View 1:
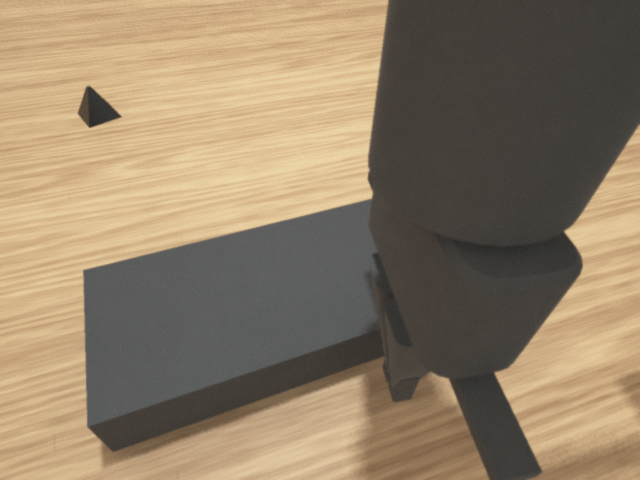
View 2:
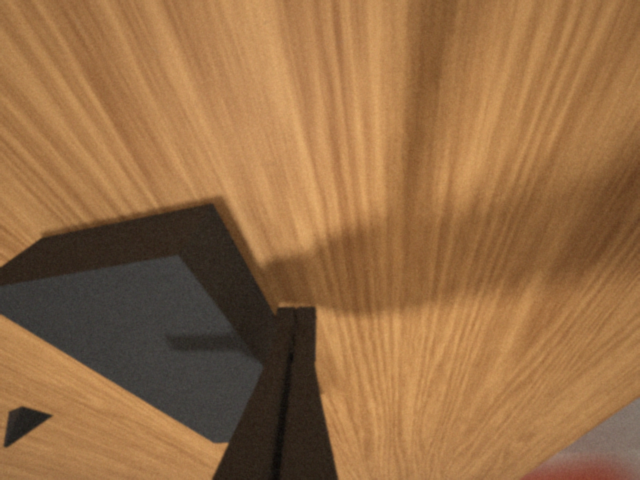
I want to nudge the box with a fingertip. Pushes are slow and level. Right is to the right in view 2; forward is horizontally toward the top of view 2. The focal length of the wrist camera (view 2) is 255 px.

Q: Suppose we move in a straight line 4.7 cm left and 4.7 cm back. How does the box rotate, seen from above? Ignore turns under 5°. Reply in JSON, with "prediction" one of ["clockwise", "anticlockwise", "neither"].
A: {"prediction": "neither"}

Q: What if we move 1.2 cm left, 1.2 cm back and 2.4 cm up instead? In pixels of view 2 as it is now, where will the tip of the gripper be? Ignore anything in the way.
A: (270, 368)

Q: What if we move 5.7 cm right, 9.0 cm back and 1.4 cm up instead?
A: (383, 407)
